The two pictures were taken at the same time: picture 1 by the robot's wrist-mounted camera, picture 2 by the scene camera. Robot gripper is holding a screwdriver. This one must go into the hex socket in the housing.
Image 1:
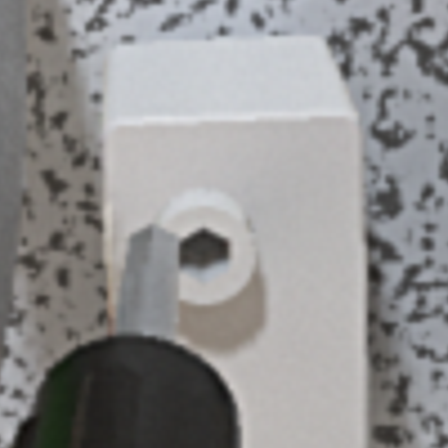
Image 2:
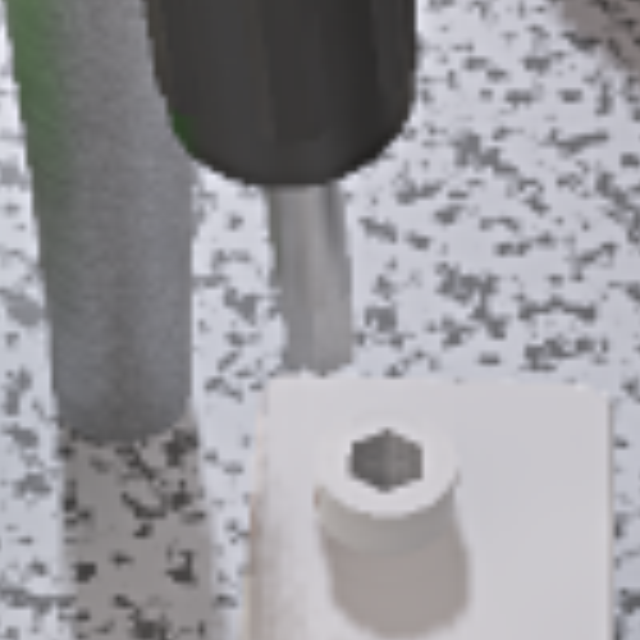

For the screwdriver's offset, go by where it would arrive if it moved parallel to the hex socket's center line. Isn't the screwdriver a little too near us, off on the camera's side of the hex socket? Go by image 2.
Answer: No

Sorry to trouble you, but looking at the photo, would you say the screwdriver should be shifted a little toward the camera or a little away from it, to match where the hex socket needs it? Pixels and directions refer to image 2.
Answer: toward

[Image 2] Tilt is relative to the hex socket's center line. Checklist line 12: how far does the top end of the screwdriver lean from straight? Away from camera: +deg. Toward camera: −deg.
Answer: -5°

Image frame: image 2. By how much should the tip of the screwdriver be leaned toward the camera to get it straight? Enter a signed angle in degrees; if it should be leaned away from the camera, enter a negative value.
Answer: 5°

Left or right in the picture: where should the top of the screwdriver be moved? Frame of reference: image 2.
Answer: Right

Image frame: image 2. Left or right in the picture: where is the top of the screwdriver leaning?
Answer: Left
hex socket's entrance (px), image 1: [204, 255]
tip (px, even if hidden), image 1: [154, 247]
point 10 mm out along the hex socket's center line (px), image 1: [208, 291]
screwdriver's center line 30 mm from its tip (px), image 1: [138, 398]
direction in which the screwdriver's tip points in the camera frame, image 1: [0.07, -0.25, 0.97]
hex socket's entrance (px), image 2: [386, 460]
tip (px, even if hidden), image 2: [322, 350]
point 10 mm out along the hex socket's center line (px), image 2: [388, 386]
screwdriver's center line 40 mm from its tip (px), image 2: [286, 52]
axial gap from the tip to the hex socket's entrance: 9 mm
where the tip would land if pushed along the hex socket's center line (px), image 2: [321, 415]
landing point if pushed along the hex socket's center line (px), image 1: [153, 218]
